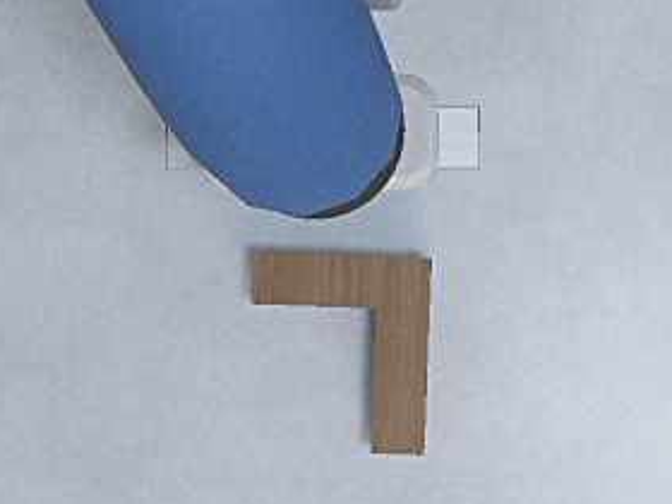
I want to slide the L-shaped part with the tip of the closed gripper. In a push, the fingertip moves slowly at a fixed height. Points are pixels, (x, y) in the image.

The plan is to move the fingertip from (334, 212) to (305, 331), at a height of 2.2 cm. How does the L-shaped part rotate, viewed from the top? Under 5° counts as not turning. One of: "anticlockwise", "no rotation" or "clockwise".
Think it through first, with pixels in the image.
In the image, it goes mostly down.
The center of mass is at (368, 325).
The push's line passes left of the center of mass.
Pushing down, left of the center of mass, turns it counterclockwise.
Answer: anticlockwise
